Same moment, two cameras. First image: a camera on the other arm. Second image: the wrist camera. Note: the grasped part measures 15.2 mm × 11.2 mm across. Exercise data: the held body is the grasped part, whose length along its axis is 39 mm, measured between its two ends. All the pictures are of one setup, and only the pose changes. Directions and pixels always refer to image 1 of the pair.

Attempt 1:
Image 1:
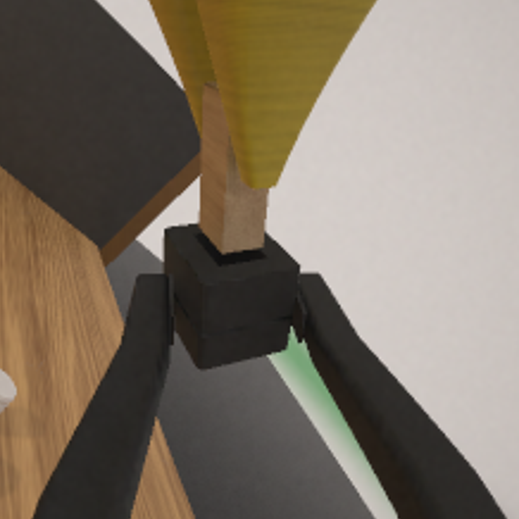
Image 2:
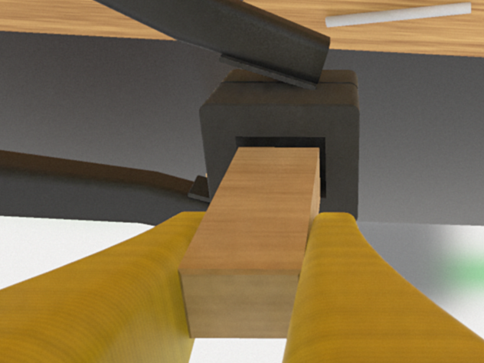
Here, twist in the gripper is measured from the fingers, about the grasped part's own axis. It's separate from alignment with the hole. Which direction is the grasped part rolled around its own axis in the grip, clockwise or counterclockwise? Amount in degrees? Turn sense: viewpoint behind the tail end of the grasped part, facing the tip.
0°
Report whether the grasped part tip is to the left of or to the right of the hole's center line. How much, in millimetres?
0.0 mm
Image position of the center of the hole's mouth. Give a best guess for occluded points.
[229, 245]
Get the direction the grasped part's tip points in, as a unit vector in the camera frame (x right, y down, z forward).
[0.00, 0.87, 0.49]

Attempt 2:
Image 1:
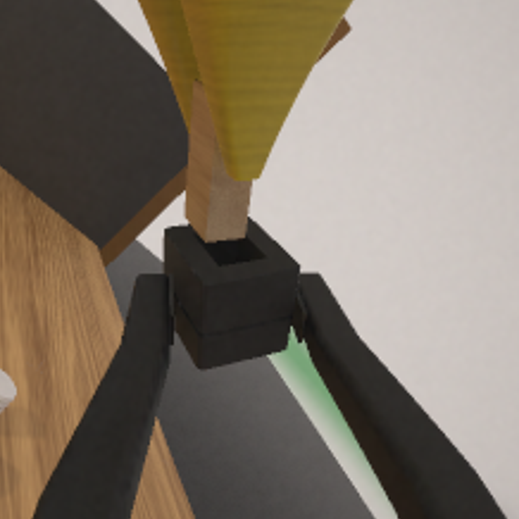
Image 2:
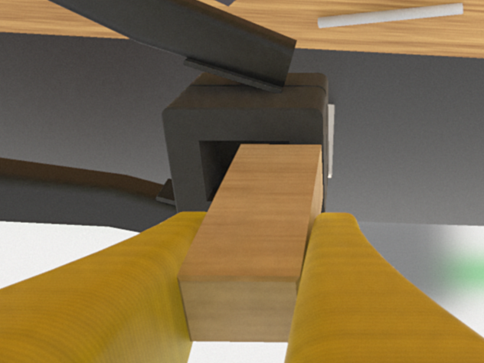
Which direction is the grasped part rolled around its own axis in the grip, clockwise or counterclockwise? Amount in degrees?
counterclockwise, 1°
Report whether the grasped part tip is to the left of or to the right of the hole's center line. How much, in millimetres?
left, 4.4 mm
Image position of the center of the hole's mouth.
[229, 245]
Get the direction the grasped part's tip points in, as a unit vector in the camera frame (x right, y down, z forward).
[-0.04, 0.87, 0.49]
